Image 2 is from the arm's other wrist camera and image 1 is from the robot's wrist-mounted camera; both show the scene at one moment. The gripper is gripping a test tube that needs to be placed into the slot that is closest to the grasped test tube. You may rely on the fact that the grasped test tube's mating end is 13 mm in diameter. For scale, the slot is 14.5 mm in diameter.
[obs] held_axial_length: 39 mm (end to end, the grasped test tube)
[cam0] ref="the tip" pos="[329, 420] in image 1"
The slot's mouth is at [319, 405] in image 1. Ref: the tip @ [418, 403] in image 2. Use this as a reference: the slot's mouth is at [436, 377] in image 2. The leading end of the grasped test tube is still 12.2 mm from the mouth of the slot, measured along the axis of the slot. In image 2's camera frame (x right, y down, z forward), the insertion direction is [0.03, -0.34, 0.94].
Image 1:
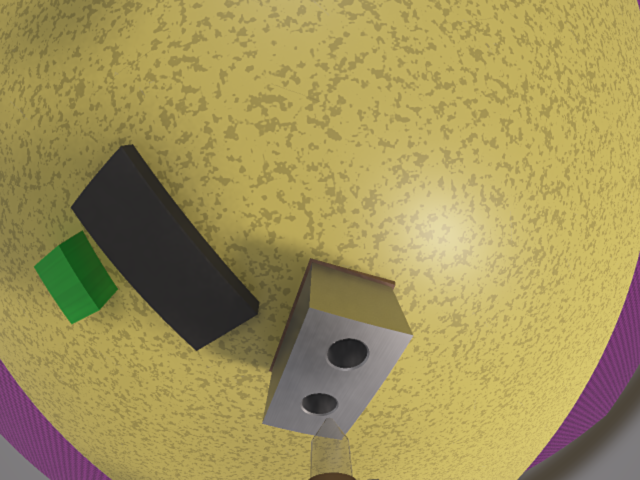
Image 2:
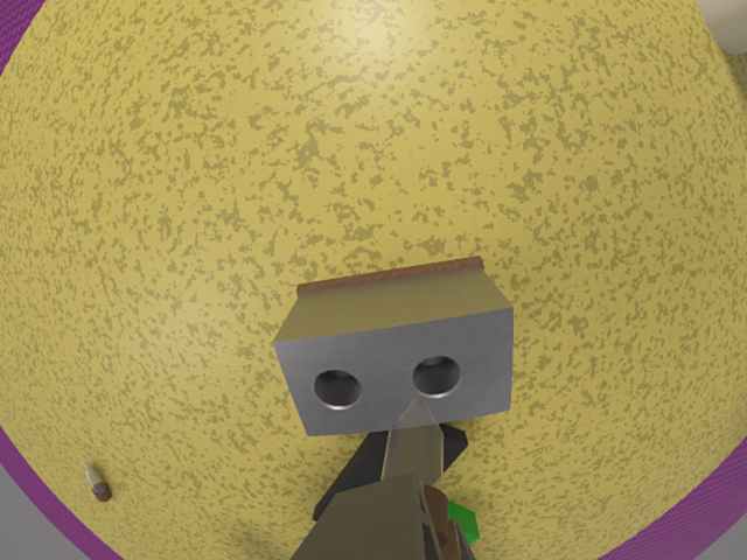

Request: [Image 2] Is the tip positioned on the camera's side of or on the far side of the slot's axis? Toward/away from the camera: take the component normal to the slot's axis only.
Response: Camera's side
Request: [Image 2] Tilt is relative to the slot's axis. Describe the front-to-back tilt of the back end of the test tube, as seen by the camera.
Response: Leaning away from the camera
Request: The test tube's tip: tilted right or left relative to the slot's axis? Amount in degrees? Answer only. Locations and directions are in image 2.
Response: 7.9° right
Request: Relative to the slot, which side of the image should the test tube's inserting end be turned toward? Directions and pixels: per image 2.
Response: Left
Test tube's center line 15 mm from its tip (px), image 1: [330, 450]
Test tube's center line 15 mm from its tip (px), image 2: [414, 447]
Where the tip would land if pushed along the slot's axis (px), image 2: [415, 376]
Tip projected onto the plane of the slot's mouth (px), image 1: [328, 397]
